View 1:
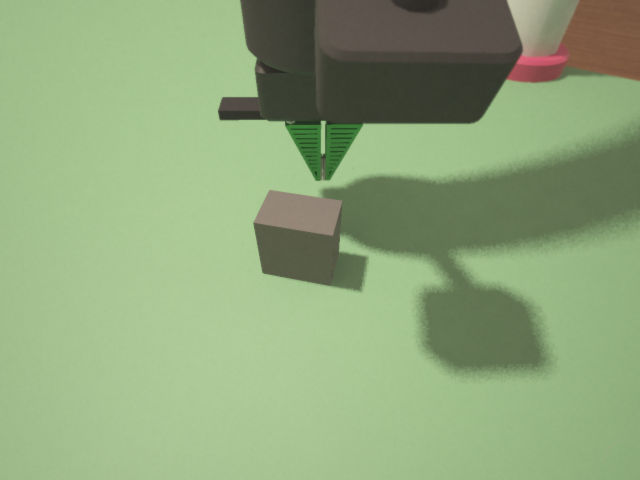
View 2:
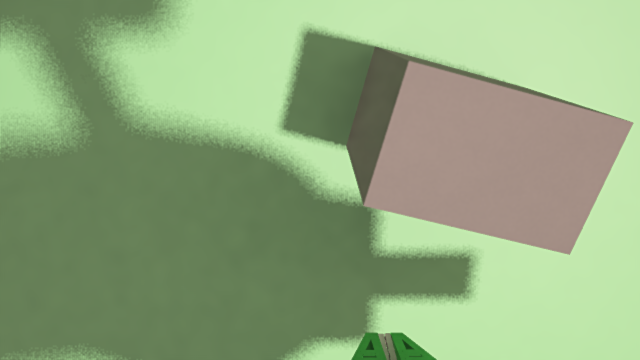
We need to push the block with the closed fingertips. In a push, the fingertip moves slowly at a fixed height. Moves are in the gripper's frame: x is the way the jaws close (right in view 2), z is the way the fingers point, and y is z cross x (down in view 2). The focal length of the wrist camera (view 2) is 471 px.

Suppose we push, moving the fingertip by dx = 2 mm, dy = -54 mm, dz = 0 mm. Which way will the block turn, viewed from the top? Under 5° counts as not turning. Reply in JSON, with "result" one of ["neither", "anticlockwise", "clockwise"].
{"result": "clockwise"}

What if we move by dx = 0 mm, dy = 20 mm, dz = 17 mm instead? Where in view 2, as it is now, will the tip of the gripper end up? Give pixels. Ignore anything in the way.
(370, 359)
